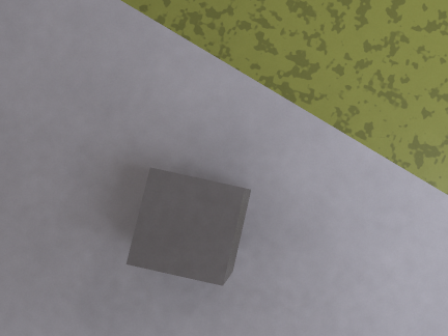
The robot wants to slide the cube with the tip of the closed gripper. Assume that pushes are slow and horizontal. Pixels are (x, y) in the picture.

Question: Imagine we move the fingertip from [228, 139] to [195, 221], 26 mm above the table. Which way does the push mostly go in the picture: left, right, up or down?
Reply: down

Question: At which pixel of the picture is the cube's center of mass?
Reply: [194, 223]

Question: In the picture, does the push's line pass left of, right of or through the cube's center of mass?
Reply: Through it

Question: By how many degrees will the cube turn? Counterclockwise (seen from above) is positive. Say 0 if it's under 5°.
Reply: 0
